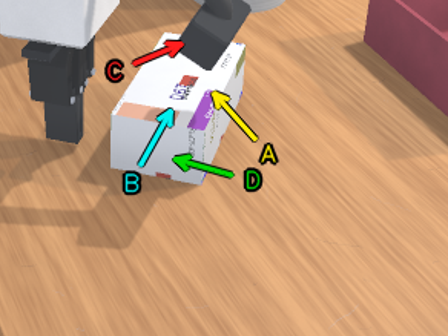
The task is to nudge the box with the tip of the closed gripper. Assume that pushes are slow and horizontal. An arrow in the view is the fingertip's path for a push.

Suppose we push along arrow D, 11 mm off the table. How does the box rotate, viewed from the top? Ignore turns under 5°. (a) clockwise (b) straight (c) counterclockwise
a
